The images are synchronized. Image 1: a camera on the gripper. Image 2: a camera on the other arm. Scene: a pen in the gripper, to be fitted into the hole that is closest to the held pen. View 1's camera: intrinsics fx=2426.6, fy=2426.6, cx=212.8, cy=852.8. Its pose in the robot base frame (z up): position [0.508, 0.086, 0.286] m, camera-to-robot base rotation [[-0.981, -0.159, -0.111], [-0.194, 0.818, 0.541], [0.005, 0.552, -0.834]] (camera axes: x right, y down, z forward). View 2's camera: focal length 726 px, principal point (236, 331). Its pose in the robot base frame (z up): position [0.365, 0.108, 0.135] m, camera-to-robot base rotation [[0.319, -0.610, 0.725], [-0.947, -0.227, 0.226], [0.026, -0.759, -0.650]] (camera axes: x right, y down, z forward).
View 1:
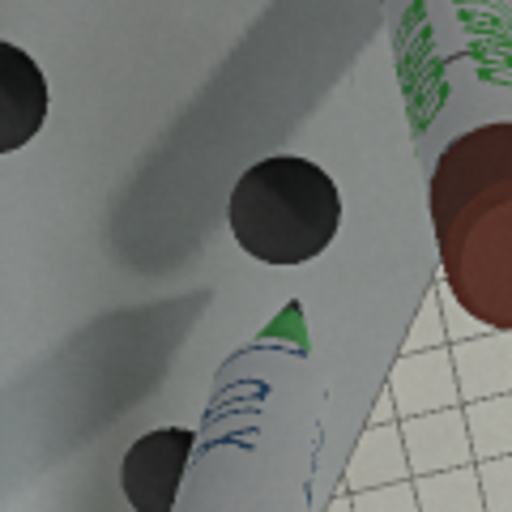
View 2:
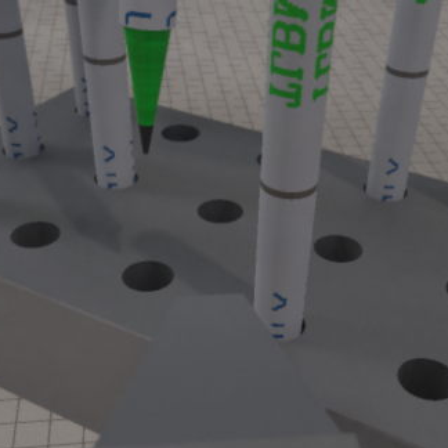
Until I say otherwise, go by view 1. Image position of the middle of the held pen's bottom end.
(294, 304)
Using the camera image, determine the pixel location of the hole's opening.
(284, 211)
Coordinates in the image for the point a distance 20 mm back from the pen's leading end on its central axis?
(275, 378)
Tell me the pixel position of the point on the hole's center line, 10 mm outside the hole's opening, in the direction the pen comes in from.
(287, 244)
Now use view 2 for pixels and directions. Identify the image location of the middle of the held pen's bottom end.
(145, 153)
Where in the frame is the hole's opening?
(147, 275)
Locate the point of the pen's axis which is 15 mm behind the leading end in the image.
(146, 75)
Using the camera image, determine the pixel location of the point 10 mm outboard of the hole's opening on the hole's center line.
(145, 238)
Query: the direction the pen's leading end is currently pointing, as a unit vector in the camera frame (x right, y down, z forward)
[-0.08, 0.82, 0.56]
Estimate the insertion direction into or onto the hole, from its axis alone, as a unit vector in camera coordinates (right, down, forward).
[-0.03, 0.76, 0.65]
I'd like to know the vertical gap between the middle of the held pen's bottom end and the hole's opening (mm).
29.8
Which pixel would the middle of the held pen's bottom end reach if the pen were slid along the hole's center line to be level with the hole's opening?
(153, 276)
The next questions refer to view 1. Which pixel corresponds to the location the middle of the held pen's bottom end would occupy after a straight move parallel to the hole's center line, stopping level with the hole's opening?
(285, 200)
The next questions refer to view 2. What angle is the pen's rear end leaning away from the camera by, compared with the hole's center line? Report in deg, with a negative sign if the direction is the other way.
6
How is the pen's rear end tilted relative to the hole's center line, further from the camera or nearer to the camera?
Further
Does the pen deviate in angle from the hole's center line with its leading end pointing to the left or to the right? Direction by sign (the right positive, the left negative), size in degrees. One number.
-4
